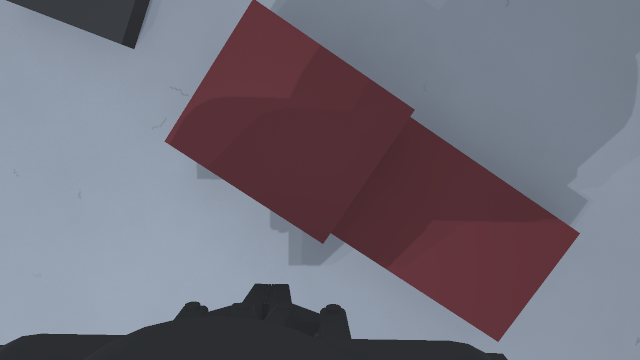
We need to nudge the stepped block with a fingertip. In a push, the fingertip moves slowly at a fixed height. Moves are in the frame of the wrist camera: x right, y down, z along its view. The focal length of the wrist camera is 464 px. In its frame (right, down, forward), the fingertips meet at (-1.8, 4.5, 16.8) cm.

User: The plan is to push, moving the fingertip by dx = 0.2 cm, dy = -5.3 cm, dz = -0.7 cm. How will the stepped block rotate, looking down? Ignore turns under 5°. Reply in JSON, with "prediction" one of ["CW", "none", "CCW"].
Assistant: {"prediction": "CW"}
